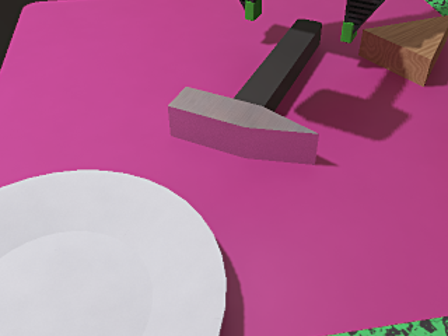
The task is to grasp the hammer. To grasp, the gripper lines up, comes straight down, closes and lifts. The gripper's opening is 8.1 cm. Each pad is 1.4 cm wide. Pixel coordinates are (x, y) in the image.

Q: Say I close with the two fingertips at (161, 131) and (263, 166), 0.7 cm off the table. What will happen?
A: It slips out as the fingers close.
